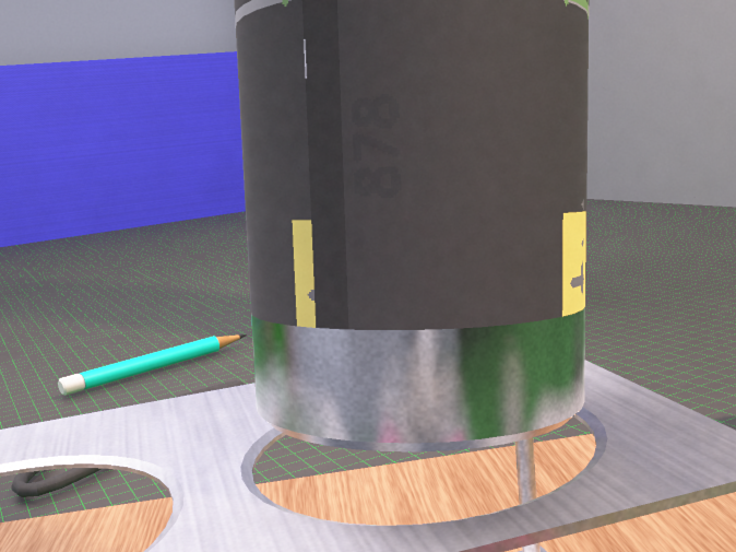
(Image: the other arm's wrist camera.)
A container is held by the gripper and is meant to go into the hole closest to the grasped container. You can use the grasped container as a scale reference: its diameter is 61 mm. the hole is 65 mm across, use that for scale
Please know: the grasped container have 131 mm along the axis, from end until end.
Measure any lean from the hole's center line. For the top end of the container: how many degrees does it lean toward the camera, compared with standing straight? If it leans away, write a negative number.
-5°
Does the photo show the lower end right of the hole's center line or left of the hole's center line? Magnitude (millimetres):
0 mm
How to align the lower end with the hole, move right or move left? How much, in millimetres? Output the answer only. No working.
0 mm
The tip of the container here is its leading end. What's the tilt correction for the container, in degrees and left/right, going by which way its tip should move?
4° right
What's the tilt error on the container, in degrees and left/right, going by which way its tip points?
4° left
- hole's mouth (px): (422,440)
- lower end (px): (419,408)
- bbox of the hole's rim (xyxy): [251, 386, 594, 519]
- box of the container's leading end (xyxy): [268, 377, 571, 451]
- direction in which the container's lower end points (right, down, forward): [0.02, 0.99, 0.17]
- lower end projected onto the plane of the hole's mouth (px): (423,440)
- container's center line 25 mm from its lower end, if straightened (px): (407,278)
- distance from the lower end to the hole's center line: 0 mm
